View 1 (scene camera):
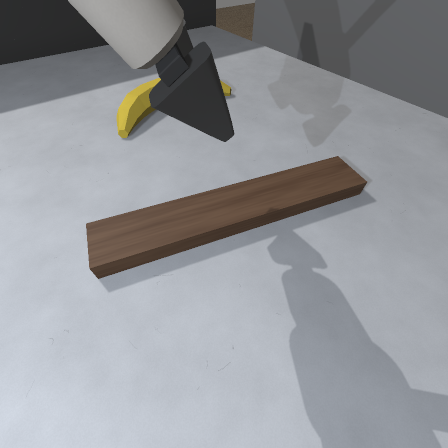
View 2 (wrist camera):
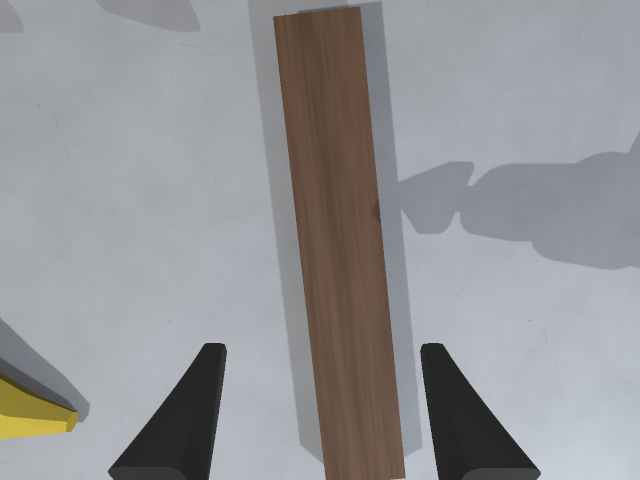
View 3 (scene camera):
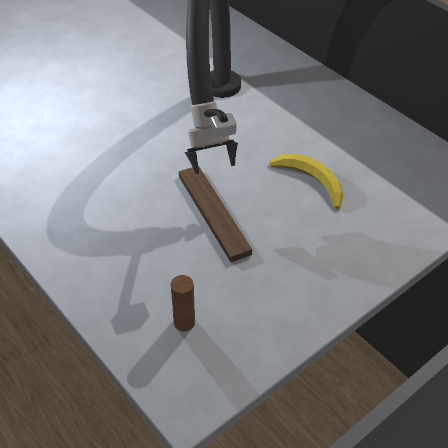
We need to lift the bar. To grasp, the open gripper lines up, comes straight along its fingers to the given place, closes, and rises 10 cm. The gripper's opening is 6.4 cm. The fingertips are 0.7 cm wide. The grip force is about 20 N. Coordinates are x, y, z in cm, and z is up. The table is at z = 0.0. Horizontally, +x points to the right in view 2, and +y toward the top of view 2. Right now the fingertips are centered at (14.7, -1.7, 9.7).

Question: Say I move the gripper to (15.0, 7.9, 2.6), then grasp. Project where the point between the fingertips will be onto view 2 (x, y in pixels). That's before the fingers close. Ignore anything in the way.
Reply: (330, 103)

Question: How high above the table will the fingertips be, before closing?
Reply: 2.6 cm

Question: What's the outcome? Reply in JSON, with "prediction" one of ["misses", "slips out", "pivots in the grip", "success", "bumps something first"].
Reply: {"prediction": "misses"}

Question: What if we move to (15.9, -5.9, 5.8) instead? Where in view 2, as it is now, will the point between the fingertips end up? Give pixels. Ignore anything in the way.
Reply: (351, 410)

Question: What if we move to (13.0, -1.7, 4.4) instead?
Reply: (286, 307)

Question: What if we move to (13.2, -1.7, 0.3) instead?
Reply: (296, 289)

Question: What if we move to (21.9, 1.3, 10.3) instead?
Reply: (559, 259)
